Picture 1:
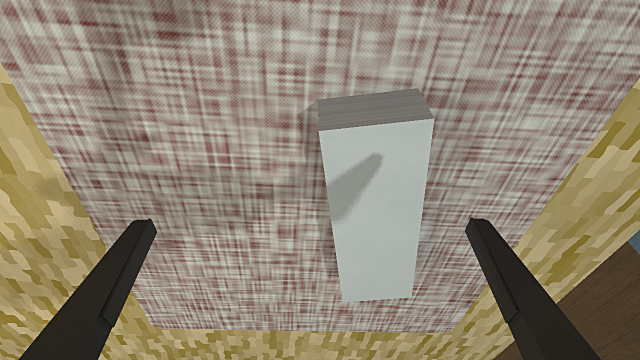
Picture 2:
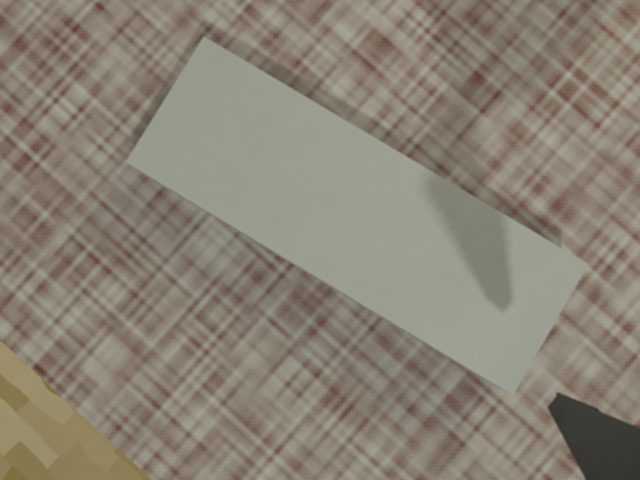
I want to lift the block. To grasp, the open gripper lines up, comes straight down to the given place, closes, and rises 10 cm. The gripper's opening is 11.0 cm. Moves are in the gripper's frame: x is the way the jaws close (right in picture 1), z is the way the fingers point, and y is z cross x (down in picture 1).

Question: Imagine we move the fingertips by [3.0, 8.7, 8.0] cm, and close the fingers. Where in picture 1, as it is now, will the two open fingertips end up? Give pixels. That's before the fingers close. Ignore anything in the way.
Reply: [277, 220] and [432, 219]

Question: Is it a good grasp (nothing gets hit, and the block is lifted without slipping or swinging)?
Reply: Yes
